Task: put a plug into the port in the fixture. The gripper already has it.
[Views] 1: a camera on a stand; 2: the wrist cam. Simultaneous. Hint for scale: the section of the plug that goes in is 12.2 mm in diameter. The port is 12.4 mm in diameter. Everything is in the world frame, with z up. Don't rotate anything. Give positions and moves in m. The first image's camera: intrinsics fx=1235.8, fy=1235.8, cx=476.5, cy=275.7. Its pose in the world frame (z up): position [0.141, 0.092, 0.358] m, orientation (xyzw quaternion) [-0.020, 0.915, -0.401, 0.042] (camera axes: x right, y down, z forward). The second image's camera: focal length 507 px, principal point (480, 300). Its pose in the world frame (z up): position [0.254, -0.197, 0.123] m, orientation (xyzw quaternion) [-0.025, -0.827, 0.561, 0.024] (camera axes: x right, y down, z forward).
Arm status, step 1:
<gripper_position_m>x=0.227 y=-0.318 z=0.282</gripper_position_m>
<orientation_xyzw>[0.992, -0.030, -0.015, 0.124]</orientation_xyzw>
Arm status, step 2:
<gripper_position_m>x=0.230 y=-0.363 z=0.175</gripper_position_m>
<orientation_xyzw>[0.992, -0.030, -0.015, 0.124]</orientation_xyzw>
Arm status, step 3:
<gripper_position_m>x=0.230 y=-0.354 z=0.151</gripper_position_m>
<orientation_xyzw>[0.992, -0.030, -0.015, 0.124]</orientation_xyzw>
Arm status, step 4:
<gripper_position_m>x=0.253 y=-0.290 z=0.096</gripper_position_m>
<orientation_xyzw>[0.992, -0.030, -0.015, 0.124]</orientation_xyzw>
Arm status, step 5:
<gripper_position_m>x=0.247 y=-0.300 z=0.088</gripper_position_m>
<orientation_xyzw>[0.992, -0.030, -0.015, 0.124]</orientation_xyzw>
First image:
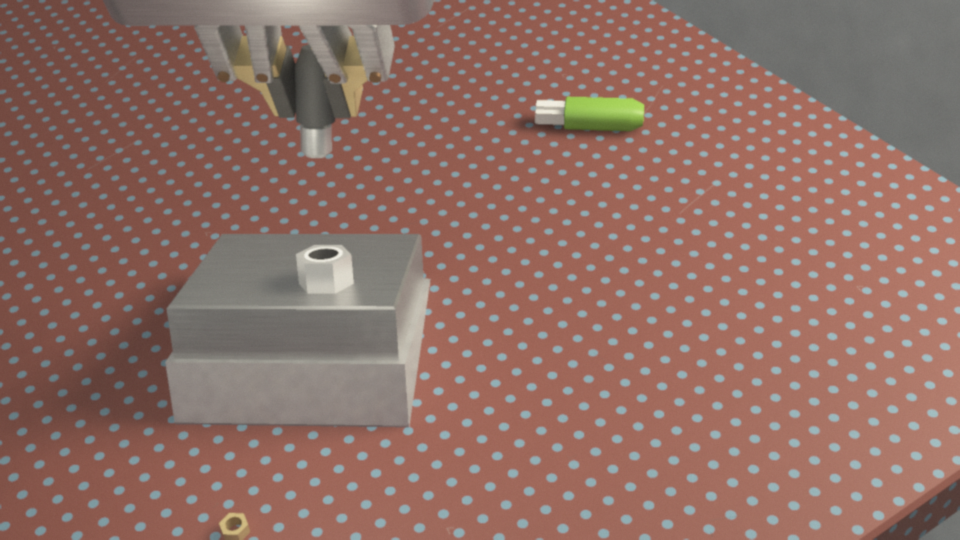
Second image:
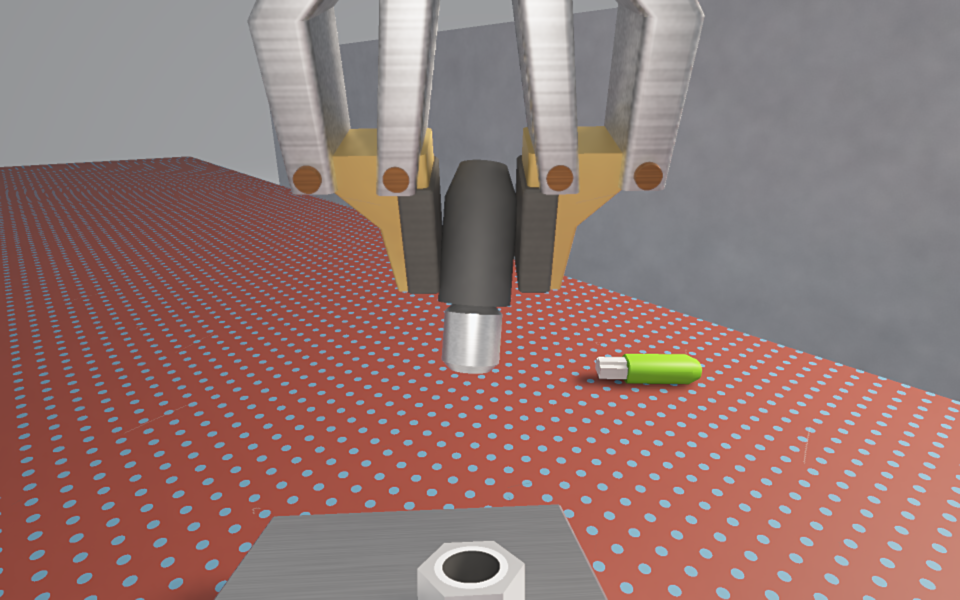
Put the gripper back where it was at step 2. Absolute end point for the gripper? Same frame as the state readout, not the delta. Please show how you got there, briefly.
Now at x=0.247 y=-0.300 z=0.088
Move by x=-0.017 y=-0.063 z=0.087
x: 0.247 - 0.017 = 0.230
y: -0.300 - 0.063 = -0.363
z: 0.088 + 0.087 = 0.175
Answer: x=0.230 y=-0.363 z=0.175
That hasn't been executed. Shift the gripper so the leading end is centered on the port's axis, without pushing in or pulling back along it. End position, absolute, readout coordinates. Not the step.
x=0.247 y=-0.298 z=0.089
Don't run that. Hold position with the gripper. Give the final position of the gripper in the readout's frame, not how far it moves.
x=0.247 y=-0.300 z=0.088
